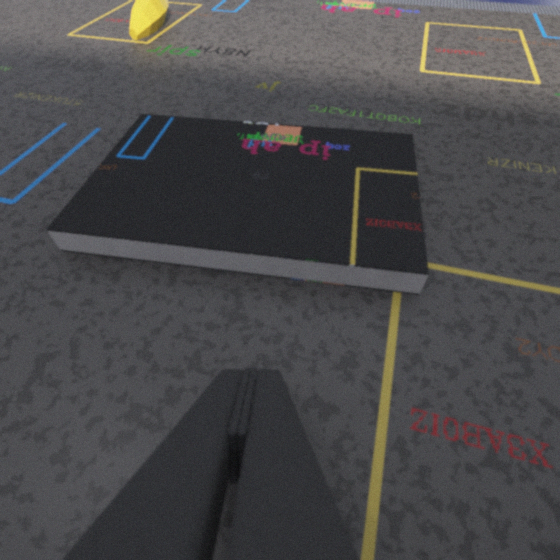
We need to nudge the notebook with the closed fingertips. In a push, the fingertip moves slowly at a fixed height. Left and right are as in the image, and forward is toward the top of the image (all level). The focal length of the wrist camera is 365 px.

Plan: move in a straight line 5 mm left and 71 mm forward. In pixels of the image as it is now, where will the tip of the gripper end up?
(248, 224)

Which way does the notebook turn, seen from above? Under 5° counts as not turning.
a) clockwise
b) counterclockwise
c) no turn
c
